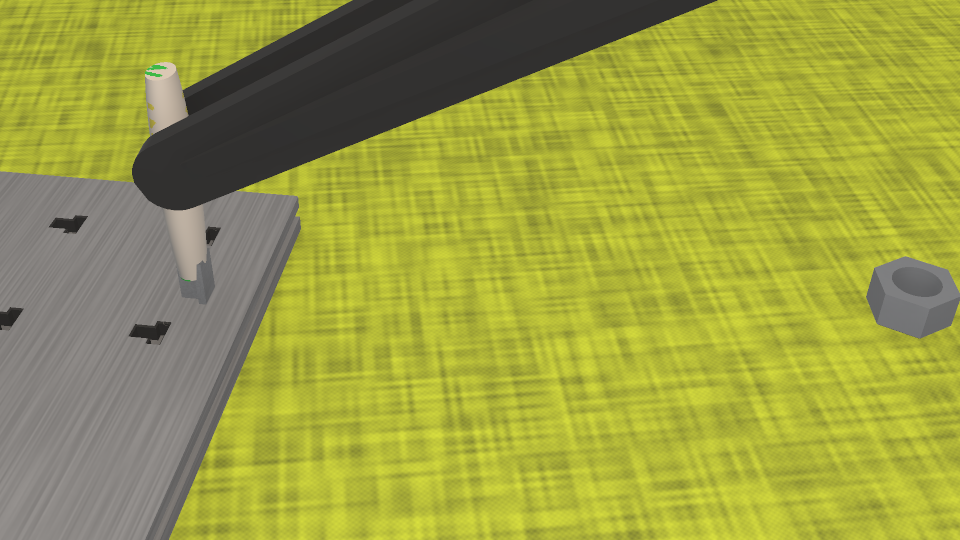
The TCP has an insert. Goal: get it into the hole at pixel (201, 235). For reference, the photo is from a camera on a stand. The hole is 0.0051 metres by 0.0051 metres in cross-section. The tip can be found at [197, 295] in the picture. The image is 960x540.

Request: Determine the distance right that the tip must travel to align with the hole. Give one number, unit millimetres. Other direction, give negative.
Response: 2.1

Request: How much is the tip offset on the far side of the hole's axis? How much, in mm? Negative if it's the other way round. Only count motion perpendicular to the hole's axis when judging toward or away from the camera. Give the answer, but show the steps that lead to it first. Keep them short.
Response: Tip at [197, 295], hole at [201, 235]
Gap along the axis ≈ 3.9 mm
Pushed straight in, it lands at [200, 314]
Its miss has a component of 77.5 px toward the camera
Scale that way ≈ 3.52 px/mm
Offset = 77.5 / 3.52 = 22.0 mm
Final answer: -22.0

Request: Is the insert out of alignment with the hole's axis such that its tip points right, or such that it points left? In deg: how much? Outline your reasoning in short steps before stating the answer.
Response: Tip at [197, 295]
30 mm back along its center line: [170, 131]
If it were straight, that would be at [170, 131]
The difference has a component of 0.0 px left
At about 7.19 px/mm, that's 0.0 / 7.19 = 0.0 mm
Its top leans asin(0.0 / 30) = 0° that way
Final answer: 0 deg

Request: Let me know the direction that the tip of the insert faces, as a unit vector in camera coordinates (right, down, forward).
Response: [-0.02, 0.80, 0.60]

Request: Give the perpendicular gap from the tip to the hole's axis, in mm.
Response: 22.1
